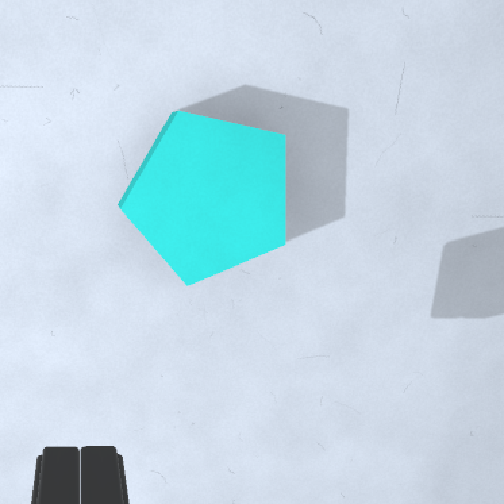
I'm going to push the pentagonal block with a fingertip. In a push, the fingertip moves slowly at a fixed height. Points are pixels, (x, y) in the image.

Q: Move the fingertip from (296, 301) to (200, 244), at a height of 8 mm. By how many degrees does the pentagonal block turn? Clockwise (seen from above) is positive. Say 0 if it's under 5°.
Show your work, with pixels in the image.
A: In the image, it goes mostly left.
The center of mass is at (207, 197).
The push's line passes below the center of mass.
Pushing left, below the center of mass, turns it clockwise.
Answer: 24
